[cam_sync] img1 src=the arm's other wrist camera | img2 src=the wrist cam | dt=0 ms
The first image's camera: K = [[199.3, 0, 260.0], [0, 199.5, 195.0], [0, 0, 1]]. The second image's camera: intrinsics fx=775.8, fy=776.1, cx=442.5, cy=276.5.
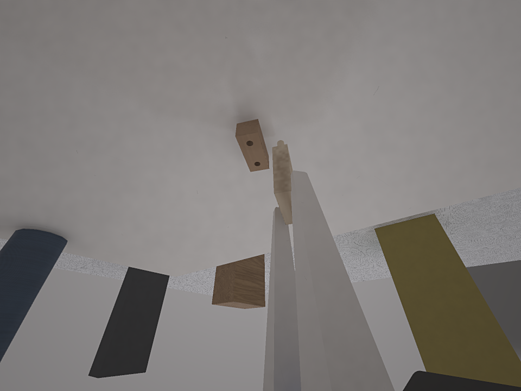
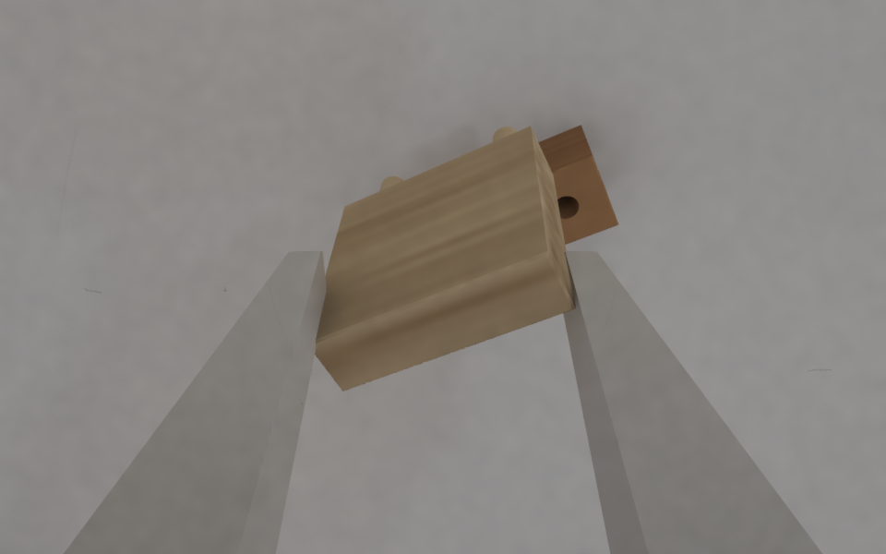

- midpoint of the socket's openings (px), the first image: (253, 154)
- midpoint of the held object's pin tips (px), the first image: (283, 154)
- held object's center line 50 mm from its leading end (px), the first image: (288, 207)
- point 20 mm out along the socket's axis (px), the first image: (253, 171)
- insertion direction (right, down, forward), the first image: [0.00, -0.82, 0.58]
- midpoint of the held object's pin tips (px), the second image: (448, 162)
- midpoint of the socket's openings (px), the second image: (514, 227)
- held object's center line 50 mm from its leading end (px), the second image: (438, 321)
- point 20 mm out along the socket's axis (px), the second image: (521, 277)
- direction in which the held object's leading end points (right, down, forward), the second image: [0.04, -0.57, 0.82]
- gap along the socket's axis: 11.9 mm
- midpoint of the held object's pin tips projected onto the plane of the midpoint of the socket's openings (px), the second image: (448, 137)
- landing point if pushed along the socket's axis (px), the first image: (282, 144)
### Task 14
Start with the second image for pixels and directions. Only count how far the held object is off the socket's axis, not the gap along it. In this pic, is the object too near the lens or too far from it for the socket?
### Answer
Too near
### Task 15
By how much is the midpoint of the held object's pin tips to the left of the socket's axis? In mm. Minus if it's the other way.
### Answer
+12.3
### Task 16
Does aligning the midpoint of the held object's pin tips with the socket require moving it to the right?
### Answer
yes
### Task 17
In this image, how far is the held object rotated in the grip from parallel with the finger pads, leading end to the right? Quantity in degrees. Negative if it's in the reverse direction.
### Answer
+2.1
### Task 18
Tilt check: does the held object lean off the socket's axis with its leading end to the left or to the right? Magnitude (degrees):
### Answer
right, 2.2°
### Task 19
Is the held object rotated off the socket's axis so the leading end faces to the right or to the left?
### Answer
right
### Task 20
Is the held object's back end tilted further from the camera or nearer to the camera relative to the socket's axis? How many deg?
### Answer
further, 0.9°
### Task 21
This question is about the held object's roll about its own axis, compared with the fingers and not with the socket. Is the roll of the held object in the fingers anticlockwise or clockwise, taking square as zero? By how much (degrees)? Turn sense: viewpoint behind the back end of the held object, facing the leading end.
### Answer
anticlockwise, 26.4°
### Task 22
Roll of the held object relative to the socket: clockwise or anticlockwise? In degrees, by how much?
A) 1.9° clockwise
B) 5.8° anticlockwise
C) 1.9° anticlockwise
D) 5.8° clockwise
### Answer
C
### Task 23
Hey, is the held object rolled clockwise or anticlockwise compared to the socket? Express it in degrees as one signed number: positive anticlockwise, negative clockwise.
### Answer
+1.9
